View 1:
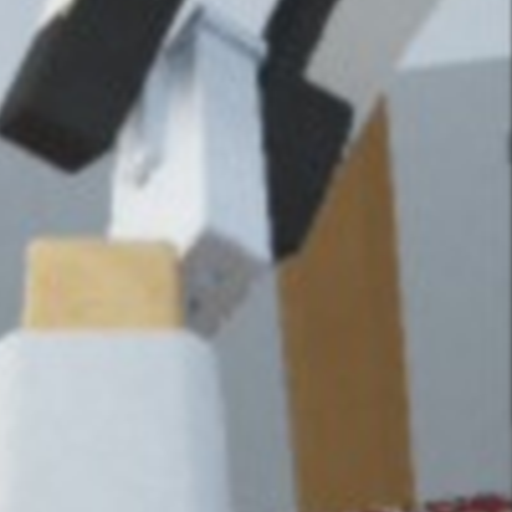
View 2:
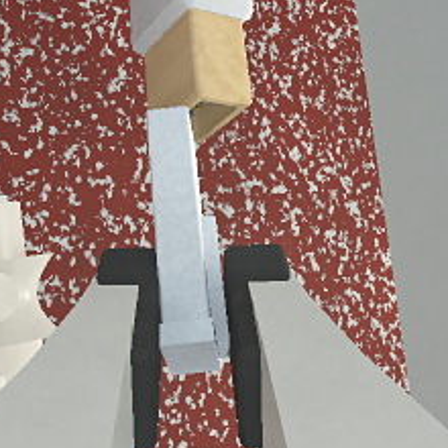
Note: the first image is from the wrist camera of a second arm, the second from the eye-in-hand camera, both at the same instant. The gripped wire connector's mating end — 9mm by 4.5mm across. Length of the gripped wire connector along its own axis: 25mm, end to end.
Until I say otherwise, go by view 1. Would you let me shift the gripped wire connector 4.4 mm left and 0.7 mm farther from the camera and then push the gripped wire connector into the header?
Not yet. Tilt the gripped wire connector's rear end 4 deg farther from the camera, pivoting on its tip. Twist it 34 deg clockwise, as seen from its rear end. Then make that move, and guide it straight in.
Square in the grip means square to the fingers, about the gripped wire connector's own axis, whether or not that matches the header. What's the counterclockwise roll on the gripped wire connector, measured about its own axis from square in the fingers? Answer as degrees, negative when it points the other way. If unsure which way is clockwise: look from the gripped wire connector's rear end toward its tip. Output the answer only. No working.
4
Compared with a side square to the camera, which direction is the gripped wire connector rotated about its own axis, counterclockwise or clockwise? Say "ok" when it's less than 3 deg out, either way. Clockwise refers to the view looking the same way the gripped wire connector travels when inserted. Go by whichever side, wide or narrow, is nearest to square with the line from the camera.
counterclockwise
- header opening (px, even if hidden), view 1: (102,338)
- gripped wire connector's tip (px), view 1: (187,305)
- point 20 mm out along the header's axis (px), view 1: (102,173)
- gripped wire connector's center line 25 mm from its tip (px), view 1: (184,86)
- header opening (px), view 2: (199,121)
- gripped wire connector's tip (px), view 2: (170,127)
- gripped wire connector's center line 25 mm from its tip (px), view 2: (192,357)
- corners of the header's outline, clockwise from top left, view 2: (161,134), (201,100), (239,107), (197,140)
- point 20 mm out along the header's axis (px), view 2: (216,296)
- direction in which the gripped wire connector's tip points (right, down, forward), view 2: [-0.07, -0.82, 0.56]
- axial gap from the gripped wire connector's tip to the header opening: 1.9 mm
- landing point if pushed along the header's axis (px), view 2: (169,111)
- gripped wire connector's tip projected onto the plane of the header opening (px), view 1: (188,323)
